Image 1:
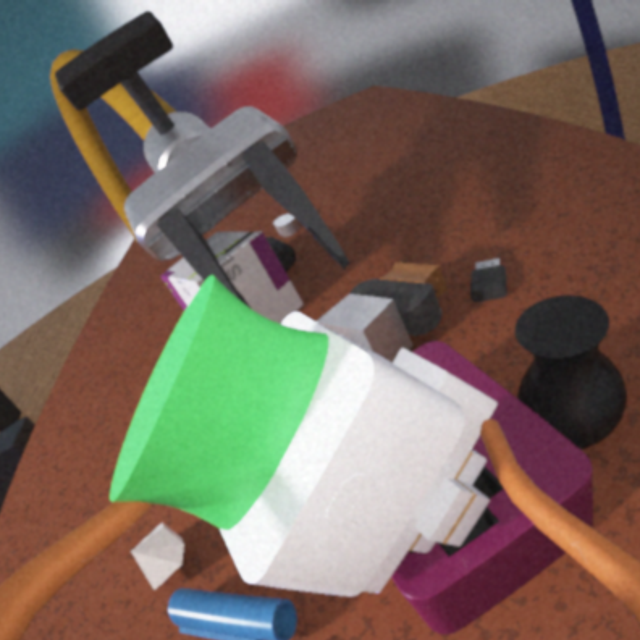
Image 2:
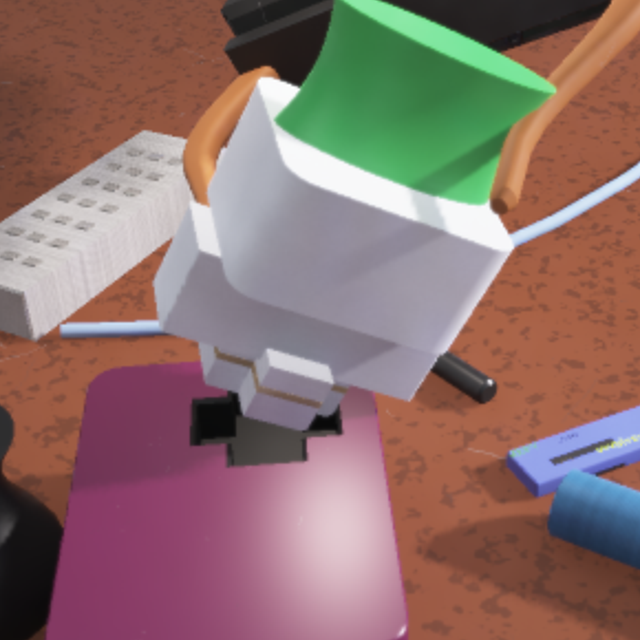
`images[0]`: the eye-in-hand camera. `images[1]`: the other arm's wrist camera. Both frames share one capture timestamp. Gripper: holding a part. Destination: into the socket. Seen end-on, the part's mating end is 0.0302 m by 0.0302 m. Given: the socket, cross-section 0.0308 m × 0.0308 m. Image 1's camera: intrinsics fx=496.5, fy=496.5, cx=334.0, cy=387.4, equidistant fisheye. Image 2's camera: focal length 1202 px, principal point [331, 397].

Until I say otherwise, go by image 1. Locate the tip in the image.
[442, 494]
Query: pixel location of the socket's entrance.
[444, 502]
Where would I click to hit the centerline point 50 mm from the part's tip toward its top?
[296, 445]
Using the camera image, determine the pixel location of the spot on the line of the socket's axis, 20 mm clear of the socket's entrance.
[425, 461]
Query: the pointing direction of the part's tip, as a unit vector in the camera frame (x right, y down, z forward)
[0.76, 0.34, 0.55]
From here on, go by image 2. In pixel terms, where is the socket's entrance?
[265, 416]
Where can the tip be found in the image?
[262, 380]
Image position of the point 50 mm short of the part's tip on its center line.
[369, 190]
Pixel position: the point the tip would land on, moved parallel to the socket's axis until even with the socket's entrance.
[265, 408]
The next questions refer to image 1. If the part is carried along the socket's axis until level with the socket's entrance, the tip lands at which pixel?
[449, 508]
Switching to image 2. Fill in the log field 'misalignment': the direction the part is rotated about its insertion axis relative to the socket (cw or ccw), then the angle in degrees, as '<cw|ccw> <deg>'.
ccw 8
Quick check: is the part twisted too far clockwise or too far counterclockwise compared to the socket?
counterclockwise
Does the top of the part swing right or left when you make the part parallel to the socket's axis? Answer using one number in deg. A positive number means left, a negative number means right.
29
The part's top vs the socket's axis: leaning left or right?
right
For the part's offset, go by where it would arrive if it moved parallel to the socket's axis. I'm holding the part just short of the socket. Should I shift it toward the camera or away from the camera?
I should shift it toward the camera.
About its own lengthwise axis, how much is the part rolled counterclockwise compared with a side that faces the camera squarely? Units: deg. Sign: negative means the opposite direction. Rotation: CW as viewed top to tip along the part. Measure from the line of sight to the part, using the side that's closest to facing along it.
25
